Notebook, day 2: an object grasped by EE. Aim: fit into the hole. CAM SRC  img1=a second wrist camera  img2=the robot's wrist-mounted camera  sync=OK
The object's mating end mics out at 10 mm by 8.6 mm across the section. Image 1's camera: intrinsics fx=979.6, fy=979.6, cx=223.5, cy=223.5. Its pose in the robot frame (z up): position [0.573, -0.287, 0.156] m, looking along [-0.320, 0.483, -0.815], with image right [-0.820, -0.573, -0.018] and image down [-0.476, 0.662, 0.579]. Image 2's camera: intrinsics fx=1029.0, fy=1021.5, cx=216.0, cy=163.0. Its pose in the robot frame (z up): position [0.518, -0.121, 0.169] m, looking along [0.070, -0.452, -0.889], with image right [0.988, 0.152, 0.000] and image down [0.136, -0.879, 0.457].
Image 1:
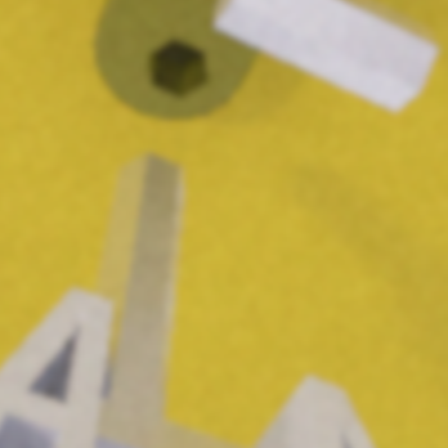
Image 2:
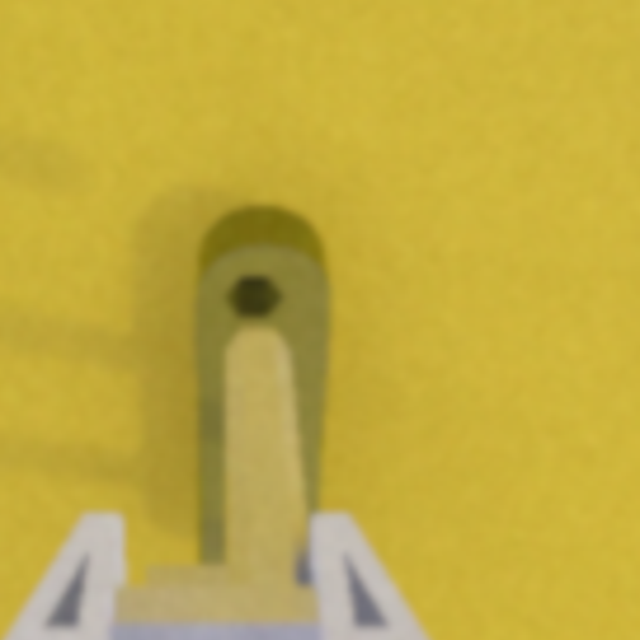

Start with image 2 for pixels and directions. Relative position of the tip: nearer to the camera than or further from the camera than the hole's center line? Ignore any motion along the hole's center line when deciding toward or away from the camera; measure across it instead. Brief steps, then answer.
Image 2: tip at (256, 348), hole at (253, 297)
Image 1: tip at (152, 179), hole at (177, 69)
Let g be the gap along the axis, d the offset away from image 2's camera, and s the offset to the right in image 2
s ≈ 0.0 mm
In image 2 it looks 8.0 mm out along the axis: 0.57 g + 0.82 d = 8.0
In image 1 it looks 15.9 mm out along the axis: 0.45 g - 0.87 d - 0.22 s = 15.9
Solving: g = 23.1 mm, d = -6.3 mm
=> nearer

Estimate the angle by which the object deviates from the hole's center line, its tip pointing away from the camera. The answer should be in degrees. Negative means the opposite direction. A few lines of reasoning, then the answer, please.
Tip at (256, 348)
50 mm back along its center line: (273, 621)
If it were straight, that would be at (272, 619)
The difference has a component of 2.2 px further from the camera
At about 5.98 px/mm, that's 2.2 / 5.98 = 0.4 mm
Its rear end leans asin(0.4 / 50) = 0° that way
=> 0

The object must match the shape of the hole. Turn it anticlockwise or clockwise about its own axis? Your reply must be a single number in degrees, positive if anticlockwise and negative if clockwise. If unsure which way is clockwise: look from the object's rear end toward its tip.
0
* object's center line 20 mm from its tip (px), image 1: (140, 264)
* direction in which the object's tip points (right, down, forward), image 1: [0.02, -0.57, 0.82]
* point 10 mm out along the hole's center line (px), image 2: (255, 331)
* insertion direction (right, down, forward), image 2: [0.00, -0.46, 0.89]
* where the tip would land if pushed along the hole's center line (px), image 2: (252, 268)
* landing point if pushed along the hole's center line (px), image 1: (163, 101)
